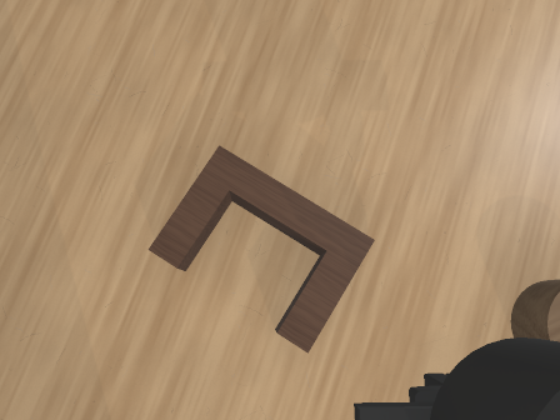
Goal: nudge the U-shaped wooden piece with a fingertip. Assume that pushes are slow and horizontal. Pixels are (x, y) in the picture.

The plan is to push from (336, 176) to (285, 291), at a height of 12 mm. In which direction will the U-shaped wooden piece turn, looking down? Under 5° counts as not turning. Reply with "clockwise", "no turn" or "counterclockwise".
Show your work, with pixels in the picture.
In the picture, it goes mostly down.
The center of mass is at (268, 236).
The push's line passes right of the center of mass.
Pushing down, right of the center of mass, turns it clockwise.
Answer: clockwise
